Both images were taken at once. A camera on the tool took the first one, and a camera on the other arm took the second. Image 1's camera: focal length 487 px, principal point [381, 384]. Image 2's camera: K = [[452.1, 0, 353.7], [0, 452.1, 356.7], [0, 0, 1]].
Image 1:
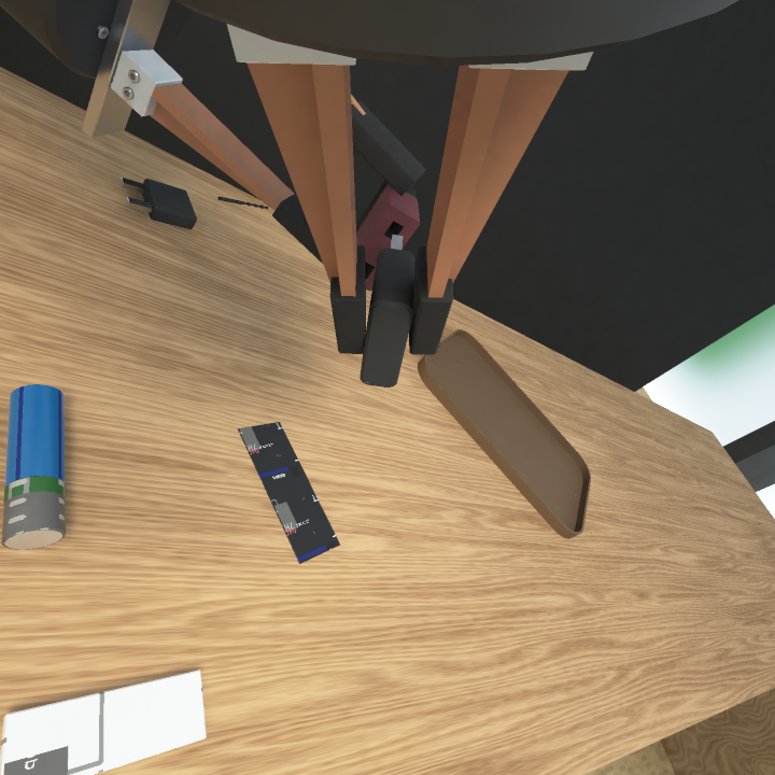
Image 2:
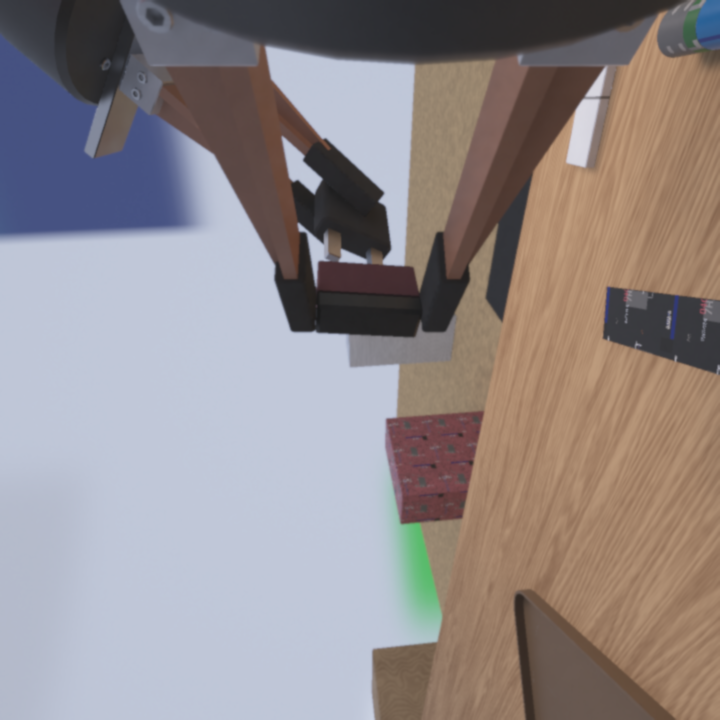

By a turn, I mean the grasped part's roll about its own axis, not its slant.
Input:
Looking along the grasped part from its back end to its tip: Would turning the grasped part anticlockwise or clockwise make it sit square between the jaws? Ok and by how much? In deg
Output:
7° anticlockwise

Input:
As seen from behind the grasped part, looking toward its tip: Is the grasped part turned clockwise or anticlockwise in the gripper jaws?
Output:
Clockwise
